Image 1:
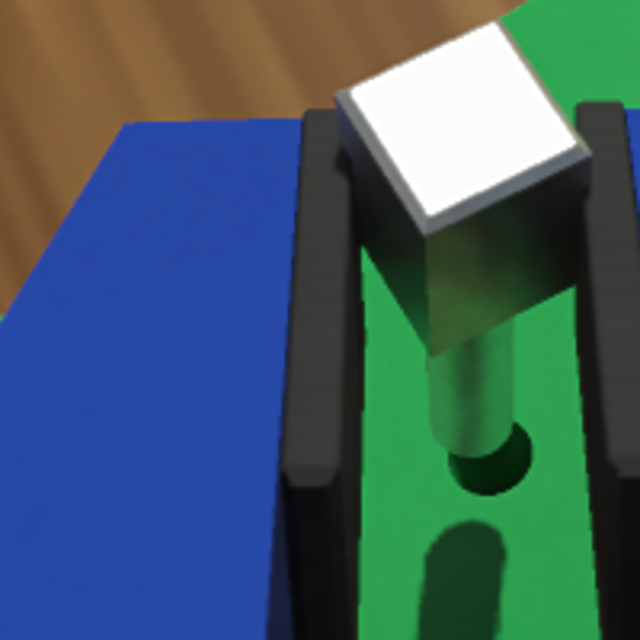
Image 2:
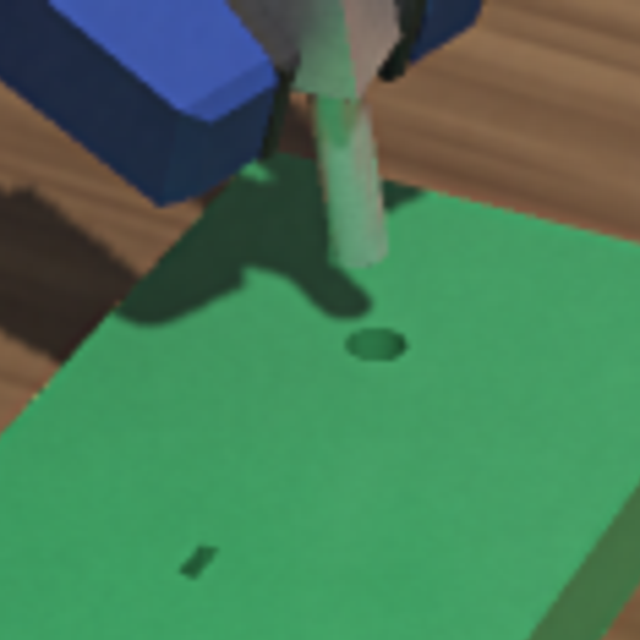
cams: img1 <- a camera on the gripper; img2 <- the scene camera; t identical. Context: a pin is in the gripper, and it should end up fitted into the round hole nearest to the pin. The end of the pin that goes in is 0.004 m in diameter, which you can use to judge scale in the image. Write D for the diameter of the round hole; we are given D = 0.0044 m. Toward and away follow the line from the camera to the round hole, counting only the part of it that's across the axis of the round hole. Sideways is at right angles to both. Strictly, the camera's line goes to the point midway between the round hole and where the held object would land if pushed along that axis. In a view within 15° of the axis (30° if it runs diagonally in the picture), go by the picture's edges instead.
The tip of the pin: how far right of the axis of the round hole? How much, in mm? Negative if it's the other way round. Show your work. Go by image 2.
Tip at x=361, y=251, round hole at x=376, y=344
Gap along the axis ≈ 7.1 mm
Pushed straight in, it lands at x=359, y=338
Its miss has a component of 17.2 px left
Scale that way ≈ 14.05 px/mm
Offset = 17.2 / 14.05 = 1.2 mm
Final answer: -1.2

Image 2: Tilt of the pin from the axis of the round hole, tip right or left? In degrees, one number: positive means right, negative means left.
8

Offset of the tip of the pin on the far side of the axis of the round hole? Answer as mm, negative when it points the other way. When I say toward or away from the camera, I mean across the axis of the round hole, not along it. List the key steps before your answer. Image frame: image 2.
Image 2: tip at x=361, y=251, round hole at x=376, y=344
Image 1: tip at x=471, y=421, round hole at x=490, y=455
Let g be the gap along the axis, d the offset away from image 2's camera, and s the offset to the right in image 2
s ≈ -1.2 mm
In image 2 it looks 6.3 mm out along the axis: 0.84 g + 0.55 d = 6.3
In image 1 it looks -0.1 mm across the axis (right is positive): -0.88 d - 0.48 s = -0.1
Solving: g = 7.0 mm, d = 0.8 mm
Final answer: 0.8

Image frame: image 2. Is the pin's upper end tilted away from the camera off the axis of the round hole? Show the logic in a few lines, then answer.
If it were straight, the pin would be seen about 58° from end-on
It's seen about 51° from end-on
Its upper end leans 58 - 51 = 7° toward the camera, so its tip points away from the camera
Final answer: no
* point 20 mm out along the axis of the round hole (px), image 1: x=397, y=275
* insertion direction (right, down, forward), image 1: [0.20, 0.45, 0.87]
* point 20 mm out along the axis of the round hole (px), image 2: x=383, y=91
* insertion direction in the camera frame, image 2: [0.00, 0.69, 0.72]
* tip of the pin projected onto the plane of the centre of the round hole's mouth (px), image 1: x=501, y=478
